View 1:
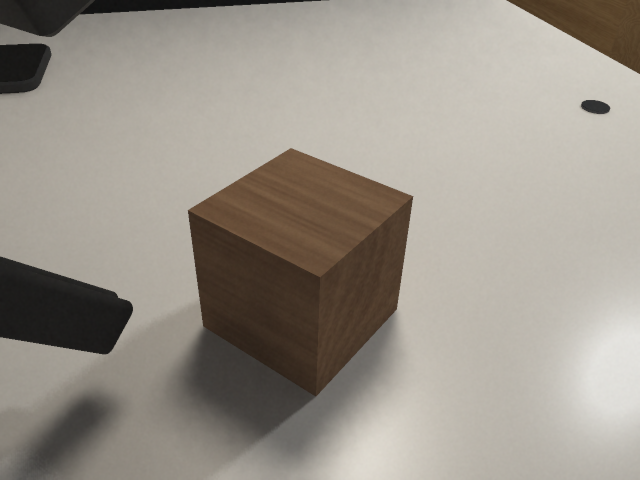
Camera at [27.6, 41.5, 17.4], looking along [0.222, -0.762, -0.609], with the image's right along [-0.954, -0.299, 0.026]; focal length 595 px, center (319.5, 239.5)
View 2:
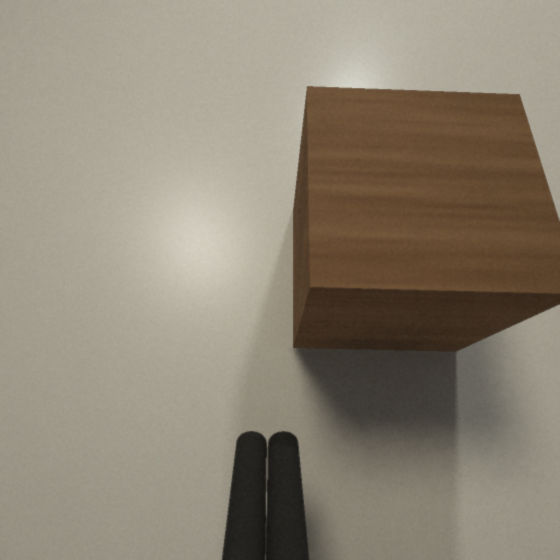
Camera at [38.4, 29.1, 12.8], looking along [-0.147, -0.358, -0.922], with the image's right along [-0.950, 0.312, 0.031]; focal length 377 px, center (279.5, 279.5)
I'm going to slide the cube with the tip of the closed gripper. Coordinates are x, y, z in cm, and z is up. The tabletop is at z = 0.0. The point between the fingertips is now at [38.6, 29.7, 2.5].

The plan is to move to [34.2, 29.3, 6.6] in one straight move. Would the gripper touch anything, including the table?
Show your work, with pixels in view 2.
Path of the gripper's tip: [267, 462] to [514, 361]
Height above the table: 2.5 cm to 6.6 cm
Nothing is in the way.
Answer: No.

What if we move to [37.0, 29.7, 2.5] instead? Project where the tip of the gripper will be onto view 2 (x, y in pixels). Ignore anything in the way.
[324, 441]

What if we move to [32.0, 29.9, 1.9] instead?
[492, 389]
